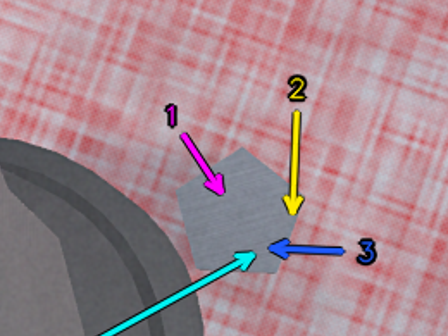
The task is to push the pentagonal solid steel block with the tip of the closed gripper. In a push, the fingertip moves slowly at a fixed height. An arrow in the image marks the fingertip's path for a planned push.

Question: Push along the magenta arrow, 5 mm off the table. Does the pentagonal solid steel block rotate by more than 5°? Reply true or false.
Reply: false
